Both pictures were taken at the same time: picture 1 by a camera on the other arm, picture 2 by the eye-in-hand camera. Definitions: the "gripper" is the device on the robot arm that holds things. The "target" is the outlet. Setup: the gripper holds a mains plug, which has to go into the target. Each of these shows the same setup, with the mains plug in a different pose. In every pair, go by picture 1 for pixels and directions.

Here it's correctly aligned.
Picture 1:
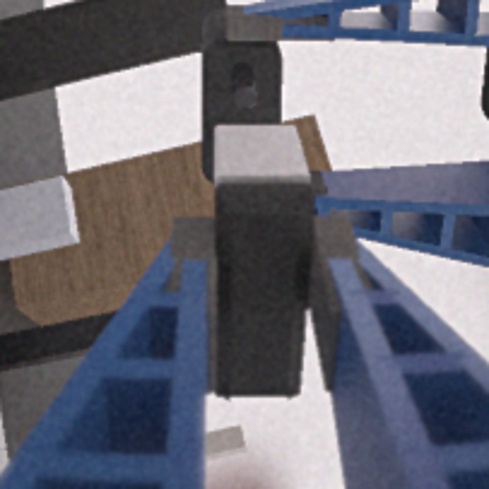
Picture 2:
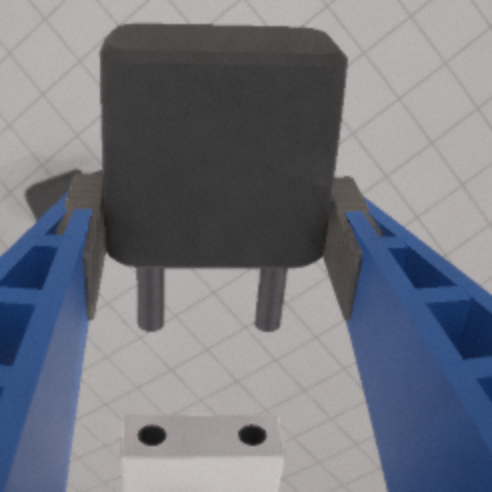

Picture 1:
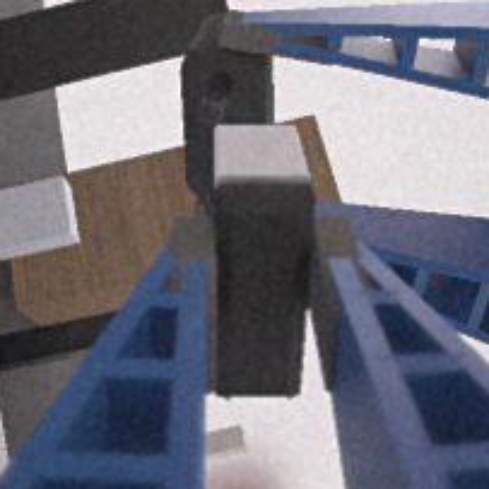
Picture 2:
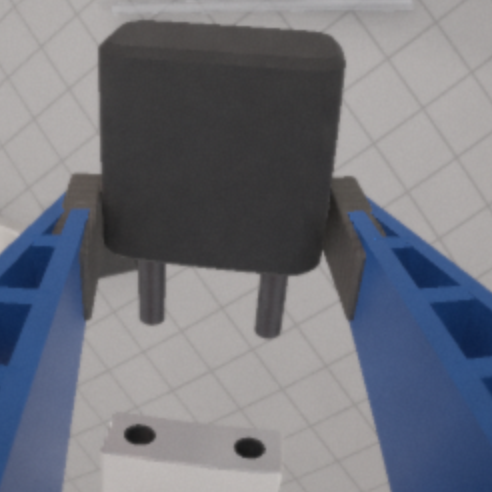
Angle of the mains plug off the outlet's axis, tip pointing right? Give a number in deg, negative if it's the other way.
-7

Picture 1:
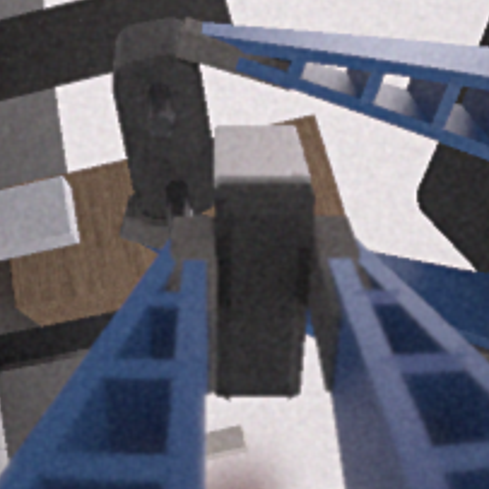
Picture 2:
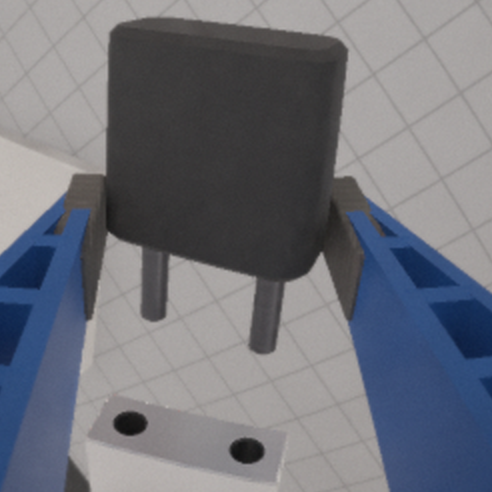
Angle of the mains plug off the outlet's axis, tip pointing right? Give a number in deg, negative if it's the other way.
5
